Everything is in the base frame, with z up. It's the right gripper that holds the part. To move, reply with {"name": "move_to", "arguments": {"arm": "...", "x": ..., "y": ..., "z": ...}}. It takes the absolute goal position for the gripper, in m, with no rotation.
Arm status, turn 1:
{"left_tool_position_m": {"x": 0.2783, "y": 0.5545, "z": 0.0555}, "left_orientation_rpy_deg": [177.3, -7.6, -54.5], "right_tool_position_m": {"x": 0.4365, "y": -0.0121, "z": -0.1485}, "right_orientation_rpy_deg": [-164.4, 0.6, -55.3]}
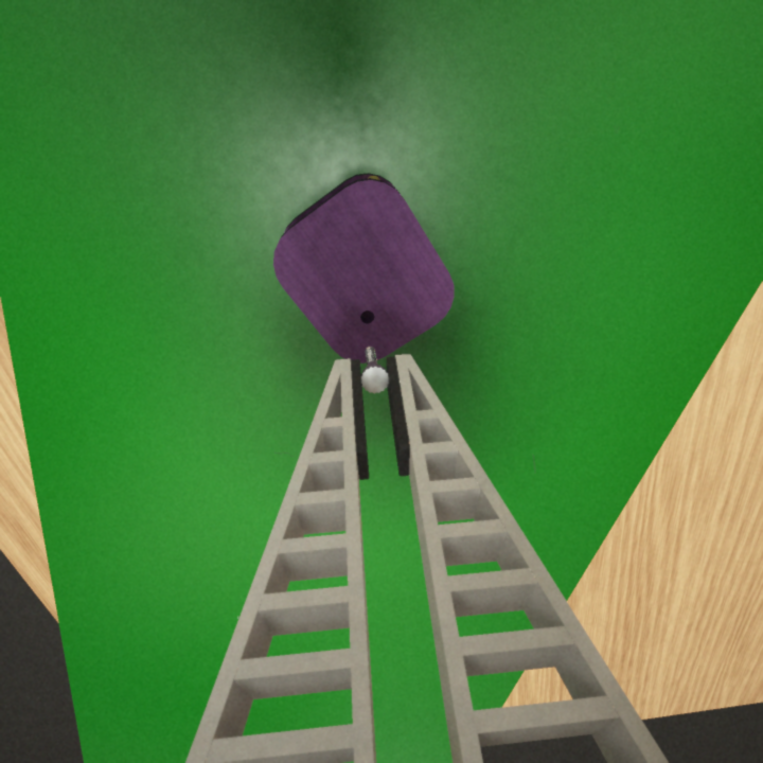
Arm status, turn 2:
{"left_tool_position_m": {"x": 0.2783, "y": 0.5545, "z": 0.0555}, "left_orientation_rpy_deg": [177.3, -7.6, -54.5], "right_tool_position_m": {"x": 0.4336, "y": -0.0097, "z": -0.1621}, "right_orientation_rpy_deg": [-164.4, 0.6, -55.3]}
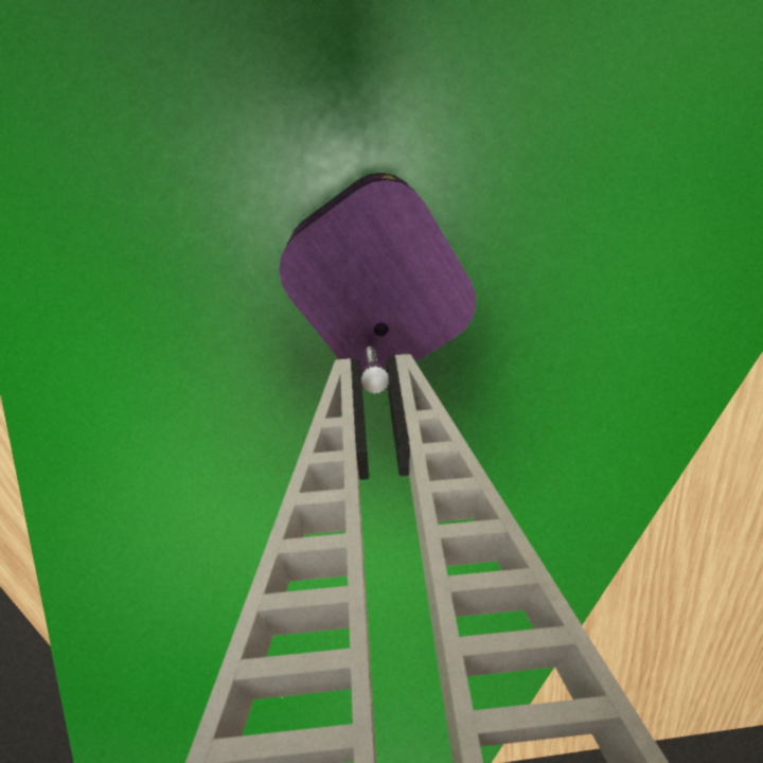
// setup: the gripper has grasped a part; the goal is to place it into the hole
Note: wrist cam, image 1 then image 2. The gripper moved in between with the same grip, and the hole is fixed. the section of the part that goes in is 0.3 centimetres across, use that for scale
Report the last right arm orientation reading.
[-164.4, 0.6, -55.3]
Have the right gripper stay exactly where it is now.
{"name": "move_to", "arguments": {"arm": "right", "x": 0.4336, "y": -0.0097, "z": -0.1621}}
